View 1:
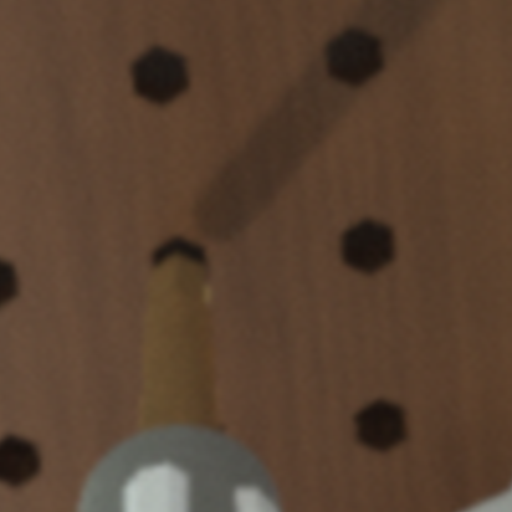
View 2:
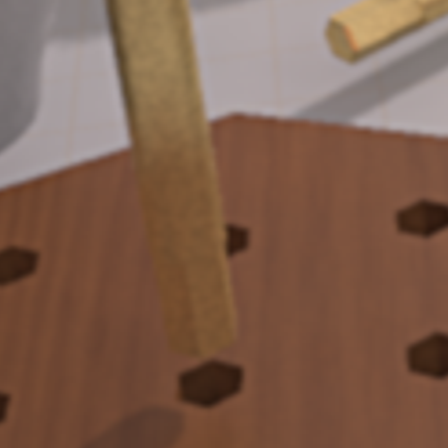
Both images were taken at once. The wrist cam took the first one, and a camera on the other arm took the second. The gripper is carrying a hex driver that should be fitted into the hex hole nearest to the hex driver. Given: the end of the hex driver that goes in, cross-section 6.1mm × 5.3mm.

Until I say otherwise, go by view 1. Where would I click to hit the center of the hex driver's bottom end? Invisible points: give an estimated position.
(178, 281)

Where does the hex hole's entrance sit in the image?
(179, 264)

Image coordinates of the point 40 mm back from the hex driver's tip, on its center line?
(179, 478)

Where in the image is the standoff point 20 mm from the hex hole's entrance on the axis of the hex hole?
(180, 343)

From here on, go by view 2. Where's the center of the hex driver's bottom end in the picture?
(203, 338)

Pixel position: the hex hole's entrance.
(209, 383)

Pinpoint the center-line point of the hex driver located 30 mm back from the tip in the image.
(151, 27)

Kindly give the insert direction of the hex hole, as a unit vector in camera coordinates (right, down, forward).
[0.04, 0.89, 0.45]

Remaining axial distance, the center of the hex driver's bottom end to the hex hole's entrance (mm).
4.8 mm

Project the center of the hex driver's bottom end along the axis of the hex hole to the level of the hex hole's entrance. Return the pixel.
(210, 383)

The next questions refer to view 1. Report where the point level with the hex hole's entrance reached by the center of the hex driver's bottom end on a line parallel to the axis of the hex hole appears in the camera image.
(178, 264)

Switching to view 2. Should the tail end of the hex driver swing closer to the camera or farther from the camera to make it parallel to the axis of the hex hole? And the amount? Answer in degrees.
Farther, 0.1°

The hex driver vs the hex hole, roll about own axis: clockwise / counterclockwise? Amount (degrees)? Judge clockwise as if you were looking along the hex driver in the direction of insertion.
0.0°

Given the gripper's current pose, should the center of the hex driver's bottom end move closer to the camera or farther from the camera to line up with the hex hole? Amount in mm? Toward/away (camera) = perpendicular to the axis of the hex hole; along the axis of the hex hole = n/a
0.0 mm

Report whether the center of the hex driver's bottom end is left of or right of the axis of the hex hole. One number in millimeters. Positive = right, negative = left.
0.1
